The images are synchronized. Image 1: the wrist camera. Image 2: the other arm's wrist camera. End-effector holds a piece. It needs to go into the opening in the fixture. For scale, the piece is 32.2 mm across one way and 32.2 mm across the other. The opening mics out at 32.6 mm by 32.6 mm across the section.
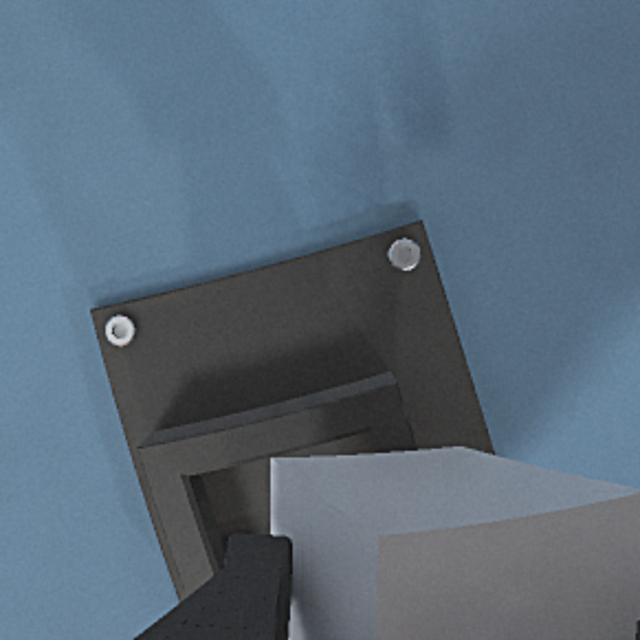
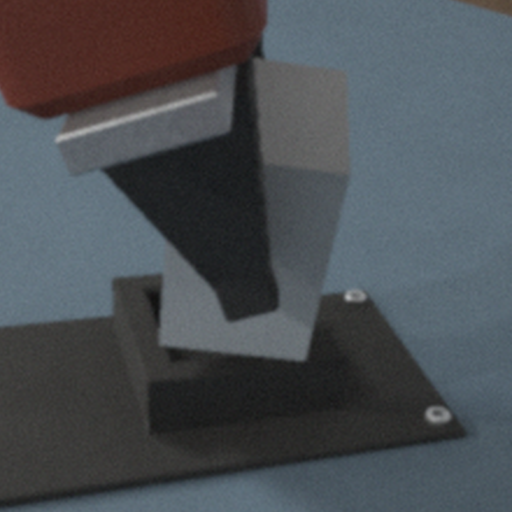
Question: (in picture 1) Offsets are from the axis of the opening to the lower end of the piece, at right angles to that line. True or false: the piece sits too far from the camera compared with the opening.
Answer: False

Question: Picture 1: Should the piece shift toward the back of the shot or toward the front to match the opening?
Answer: Toward the back

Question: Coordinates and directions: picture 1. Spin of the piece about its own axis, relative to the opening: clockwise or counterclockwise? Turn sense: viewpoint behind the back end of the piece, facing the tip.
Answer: clockwise

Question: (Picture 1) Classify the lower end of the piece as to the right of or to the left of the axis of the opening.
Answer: right

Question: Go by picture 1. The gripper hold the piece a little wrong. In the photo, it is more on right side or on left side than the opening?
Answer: Right side

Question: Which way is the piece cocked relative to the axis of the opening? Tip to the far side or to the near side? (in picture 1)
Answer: far side

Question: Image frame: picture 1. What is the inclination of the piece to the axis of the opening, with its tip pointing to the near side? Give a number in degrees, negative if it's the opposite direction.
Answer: -4

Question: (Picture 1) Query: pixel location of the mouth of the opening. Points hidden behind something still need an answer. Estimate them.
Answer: [303, 538]

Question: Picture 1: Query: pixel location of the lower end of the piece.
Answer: [369, 545]

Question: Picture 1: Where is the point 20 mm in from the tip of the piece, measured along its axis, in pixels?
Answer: [413, 577]

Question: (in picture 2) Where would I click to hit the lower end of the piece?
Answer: [236, 300]

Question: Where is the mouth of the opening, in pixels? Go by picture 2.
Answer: [225, 315]

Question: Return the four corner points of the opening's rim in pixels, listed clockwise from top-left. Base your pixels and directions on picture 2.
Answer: [145, 288], [269, 277], [309, 344], [173, 360]

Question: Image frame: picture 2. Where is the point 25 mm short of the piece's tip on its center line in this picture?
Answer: [248, 217]

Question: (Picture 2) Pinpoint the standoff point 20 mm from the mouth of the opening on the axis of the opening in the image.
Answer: [227, 242]

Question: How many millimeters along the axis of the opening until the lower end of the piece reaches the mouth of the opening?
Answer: 11 mm

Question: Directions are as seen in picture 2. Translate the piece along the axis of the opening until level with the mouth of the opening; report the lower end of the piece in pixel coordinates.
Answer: [234, 340]

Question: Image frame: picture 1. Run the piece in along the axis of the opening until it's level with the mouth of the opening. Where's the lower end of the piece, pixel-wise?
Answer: [366, 525]

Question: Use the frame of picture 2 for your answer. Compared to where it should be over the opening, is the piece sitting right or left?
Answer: right

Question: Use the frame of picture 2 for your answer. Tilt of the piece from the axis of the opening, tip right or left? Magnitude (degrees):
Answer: 4° left

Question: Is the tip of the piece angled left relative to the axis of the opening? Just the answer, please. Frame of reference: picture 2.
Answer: yes
